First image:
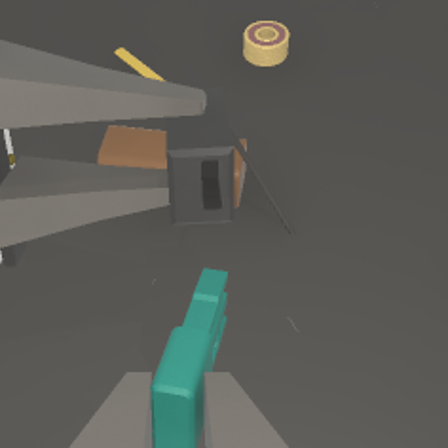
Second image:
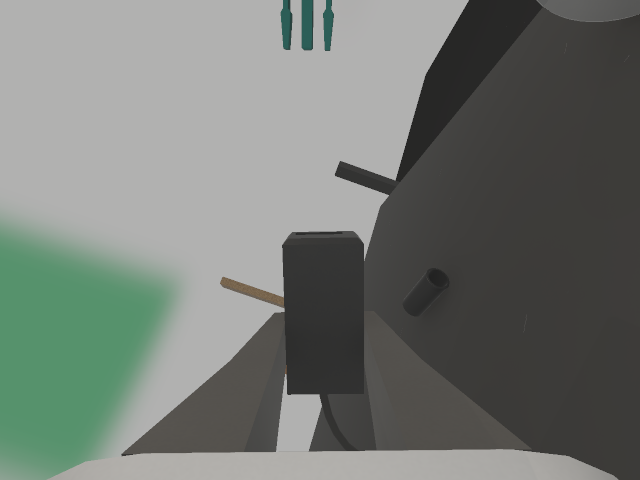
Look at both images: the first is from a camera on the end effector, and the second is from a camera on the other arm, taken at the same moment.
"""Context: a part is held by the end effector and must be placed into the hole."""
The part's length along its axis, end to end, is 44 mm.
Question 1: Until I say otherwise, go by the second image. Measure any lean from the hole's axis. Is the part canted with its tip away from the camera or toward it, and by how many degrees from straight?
Tip away from the camera, 15°
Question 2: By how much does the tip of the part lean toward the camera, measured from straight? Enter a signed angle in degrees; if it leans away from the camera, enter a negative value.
-15°
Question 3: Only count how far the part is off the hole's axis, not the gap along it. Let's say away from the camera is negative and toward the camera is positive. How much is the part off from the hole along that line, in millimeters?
+2.9 mm
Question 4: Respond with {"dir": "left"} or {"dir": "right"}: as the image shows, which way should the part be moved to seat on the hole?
{"dir": "right"}
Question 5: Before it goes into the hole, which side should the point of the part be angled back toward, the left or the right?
It should be angled back toward the right.
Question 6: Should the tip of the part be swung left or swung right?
It should be swung right.
